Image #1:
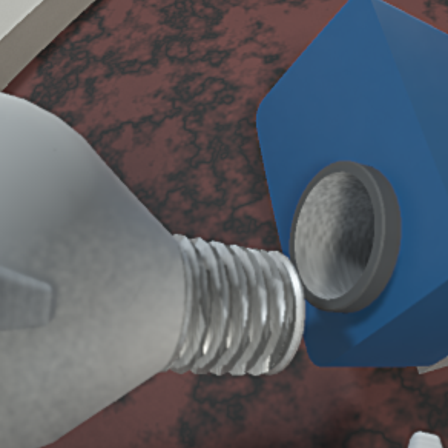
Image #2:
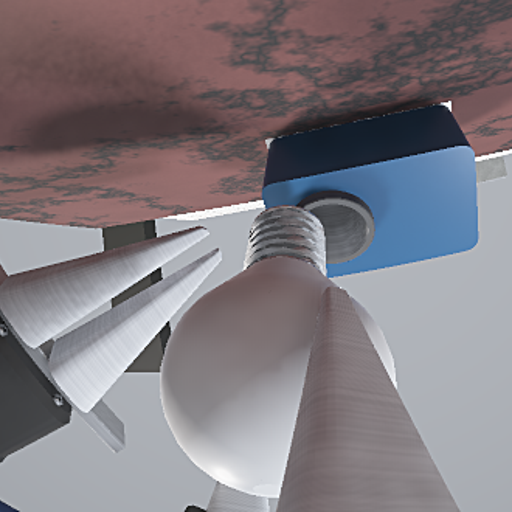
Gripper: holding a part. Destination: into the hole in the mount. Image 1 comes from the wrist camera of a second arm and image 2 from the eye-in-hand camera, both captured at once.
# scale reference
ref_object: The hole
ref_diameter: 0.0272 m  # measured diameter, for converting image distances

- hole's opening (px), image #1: (331, 234)
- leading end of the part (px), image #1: (271, 313)
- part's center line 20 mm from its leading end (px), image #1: (183, 304)
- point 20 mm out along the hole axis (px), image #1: (251, 219)
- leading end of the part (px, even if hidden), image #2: (287, 232)
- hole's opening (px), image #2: (331, 233)
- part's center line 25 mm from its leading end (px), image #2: (283, 286)
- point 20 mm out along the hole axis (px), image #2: (333, 271)
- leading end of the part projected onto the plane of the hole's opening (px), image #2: (288, 213)
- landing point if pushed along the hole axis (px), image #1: (313, 317)
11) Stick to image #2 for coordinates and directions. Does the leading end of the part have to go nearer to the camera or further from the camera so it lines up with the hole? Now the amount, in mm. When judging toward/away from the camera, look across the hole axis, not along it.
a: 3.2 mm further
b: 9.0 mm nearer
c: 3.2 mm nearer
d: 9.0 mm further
d
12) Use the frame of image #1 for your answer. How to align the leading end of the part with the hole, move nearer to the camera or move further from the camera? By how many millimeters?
3.3 mm nearer
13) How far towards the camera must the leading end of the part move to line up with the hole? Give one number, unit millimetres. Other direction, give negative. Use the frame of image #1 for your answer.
3.3
